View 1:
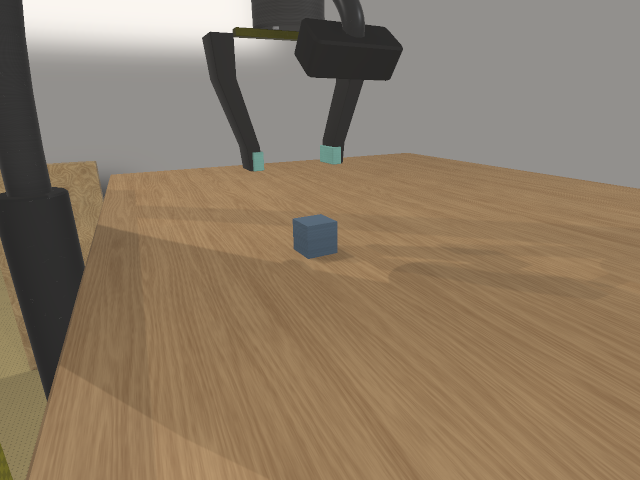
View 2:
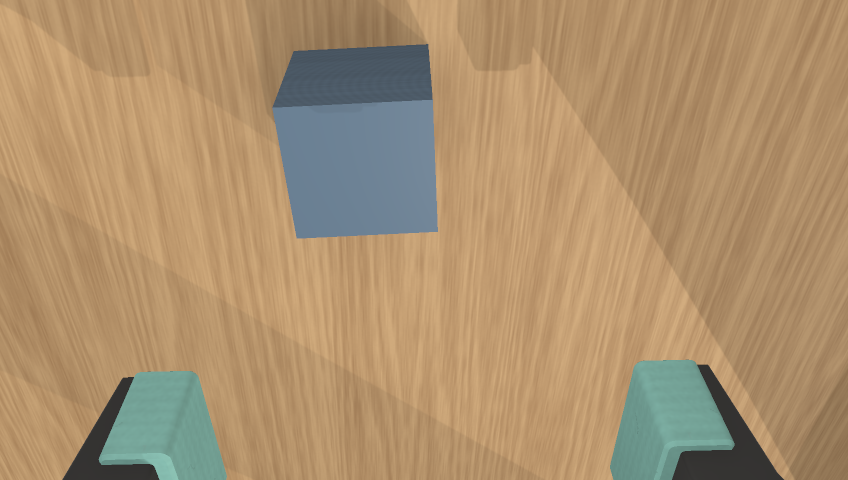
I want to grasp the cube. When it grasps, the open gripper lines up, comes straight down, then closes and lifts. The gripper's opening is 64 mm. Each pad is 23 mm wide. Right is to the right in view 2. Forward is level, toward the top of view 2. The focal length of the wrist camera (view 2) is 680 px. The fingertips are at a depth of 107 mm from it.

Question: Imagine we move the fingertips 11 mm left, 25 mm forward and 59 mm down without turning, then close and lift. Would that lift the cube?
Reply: Yes

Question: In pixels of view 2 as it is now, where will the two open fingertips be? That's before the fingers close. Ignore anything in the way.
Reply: [206, 117] and [516, 111]
